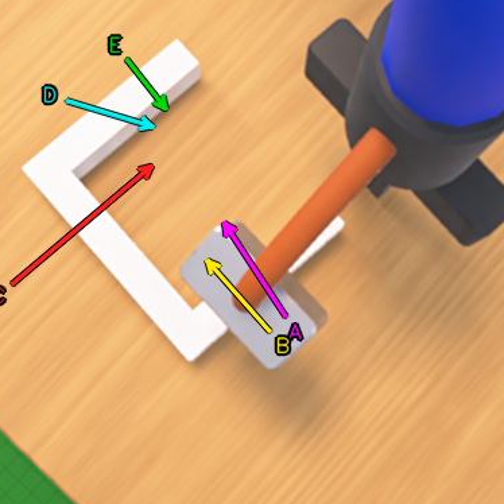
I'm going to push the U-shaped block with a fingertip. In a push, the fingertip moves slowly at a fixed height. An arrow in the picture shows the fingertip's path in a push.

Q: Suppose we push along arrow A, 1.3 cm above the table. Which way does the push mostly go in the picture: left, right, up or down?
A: up

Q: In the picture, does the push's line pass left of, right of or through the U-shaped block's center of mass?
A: Right of it

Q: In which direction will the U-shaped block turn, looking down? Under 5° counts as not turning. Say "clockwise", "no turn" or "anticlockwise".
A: anticlockwise
